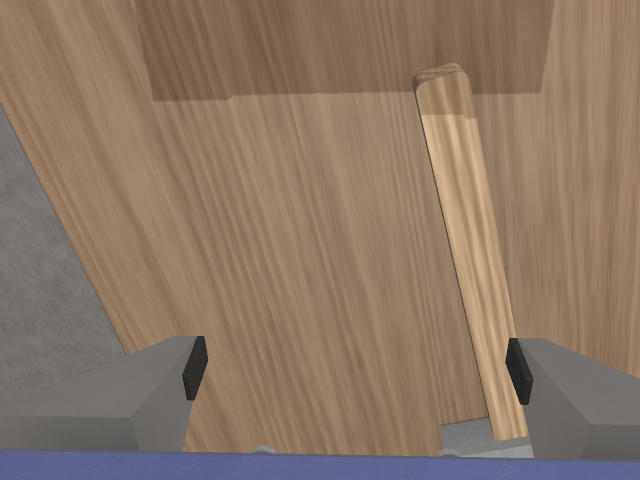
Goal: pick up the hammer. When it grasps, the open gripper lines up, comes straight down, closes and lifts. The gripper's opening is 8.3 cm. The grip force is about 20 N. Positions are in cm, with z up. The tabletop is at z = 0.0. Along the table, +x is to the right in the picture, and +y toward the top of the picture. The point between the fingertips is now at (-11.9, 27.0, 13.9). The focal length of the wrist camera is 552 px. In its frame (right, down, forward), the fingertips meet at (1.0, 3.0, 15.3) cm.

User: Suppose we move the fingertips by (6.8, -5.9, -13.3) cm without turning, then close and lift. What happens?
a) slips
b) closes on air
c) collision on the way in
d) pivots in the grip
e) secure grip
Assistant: d

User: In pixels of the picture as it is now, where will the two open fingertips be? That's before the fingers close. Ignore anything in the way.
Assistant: (398, 275) and (556, 275)

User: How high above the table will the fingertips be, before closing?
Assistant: 0.5 cm

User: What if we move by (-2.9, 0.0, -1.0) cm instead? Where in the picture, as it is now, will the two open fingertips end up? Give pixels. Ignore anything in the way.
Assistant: (117, 322) and (395, 323)

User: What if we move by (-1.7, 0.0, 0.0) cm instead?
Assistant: (148, 345) and (444, 347)

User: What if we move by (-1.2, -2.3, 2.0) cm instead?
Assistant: (155, 460) and (466, 466)

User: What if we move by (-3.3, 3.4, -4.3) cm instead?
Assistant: (124, 175) and (382, 172)

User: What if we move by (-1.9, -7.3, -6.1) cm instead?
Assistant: (212, 386) and (400, 388)
